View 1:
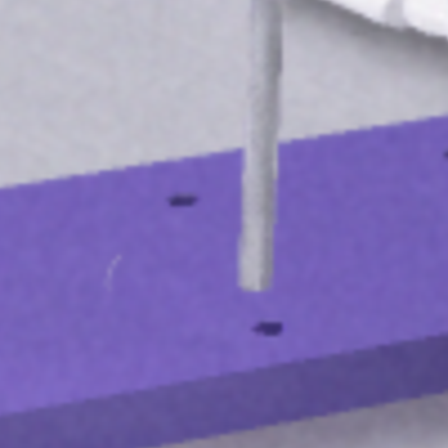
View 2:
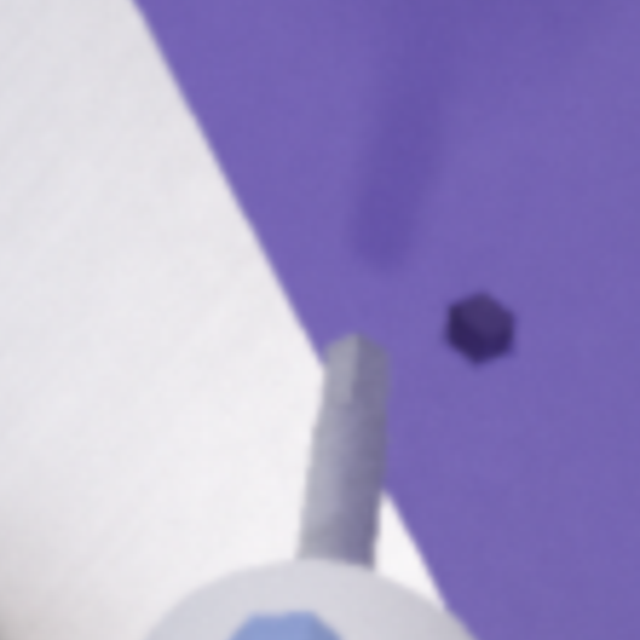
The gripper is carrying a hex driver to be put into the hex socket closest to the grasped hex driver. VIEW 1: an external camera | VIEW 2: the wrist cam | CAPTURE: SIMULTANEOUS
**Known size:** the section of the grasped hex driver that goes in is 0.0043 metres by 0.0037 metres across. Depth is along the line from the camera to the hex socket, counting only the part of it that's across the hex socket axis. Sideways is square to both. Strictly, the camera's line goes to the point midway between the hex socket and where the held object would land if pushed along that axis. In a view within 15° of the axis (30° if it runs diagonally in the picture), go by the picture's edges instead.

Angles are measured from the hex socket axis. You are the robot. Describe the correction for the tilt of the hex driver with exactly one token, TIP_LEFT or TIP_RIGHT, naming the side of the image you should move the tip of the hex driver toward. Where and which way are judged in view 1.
TIP_RIGHT
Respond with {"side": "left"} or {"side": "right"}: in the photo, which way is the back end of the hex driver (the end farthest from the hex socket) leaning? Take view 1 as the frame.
{"side": "right"}
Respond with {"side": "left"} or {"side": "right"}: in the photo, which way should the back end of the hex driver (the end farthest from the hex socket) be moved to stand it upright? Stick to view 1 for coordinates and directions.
{"side": "left"}
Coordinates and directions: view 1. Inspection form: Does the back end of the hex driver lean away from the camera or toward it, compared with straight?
The back end leans 6° away from the camera.
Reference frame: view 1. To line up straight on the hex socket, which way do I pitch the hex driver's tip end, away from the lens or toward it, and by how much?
Away from the lens, 6°
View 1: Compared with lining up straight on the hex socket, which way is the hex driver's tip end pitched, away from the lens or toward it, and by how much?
Toward the lens, 6°
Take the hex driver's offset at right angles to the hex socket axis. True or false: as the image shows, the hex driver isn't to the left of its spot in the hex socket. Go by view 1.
False
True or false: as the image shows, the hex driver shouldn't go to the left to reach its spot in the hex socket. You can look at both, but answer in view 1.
True
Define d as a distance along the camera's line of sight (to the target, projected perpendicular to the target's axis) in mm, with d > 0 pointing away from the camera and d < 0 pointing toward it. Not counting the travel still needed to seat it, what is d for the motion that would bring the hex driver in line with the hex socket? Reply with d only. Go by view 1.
5.9
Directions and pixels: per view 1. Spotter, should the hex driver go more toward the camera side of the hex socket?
No
